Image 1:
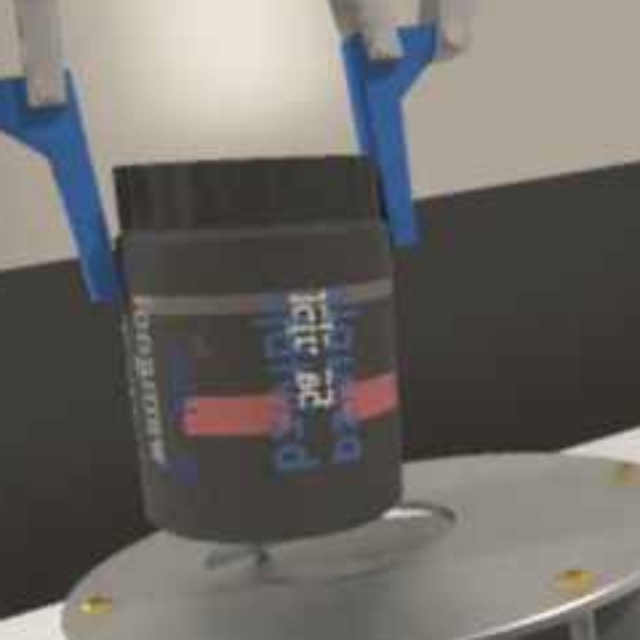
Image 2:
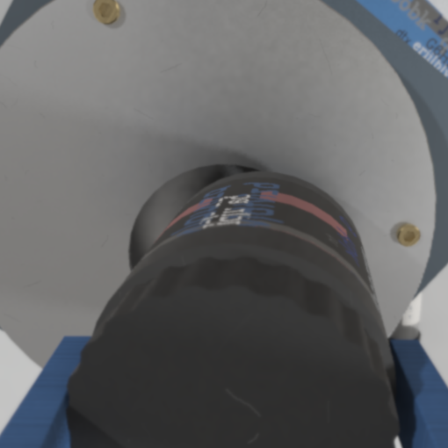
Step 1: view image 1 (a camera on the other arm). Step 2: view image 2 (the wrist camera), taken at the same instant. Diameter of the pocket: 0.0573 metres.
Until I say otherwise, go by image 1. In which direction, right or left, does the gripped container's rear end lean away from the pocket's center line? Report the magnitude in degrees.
right, 6°
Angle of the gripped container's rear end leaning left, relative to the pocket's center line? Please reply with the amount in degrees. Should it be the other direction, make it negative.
-6
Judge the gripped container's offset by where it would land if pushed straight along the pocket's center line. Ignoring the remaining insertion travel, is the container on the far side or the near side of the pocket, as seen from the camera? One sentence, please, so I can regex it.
It is on the near side.
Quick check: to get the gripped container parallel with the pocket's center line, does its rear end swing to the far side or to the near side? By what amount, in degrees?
far side, 1°
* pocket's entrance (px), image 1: (331, 538)
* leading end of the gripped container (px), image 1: (277, 508)
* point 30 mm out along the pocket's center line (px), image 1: (305, 409)
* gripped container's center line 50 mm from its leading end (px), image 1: (257, 278)
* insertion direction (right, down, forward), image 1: [0.16, 0.95, 0.26]
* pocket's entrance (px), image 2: (225, 260)
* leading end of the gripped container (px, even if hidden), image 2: (262, 269)
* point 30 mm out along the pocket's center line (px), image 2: (221, 307)
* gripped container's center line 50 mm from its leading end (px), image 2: (242, 363)
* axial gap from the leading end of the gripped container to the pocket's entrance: 10.2 mm
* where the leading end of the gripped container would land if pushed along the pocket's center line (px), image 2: (261, 255)
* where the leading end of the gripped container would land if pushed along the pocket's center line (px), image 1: (286, 552)
